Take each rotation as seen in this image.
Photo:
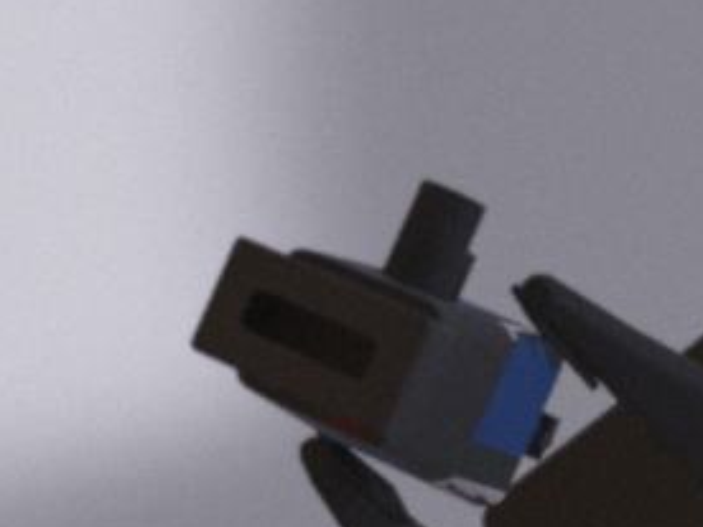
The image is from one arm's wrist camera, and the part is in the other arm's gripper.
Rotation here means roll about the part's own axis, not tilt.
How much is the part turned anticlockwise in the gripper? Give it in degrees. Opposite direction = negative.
31
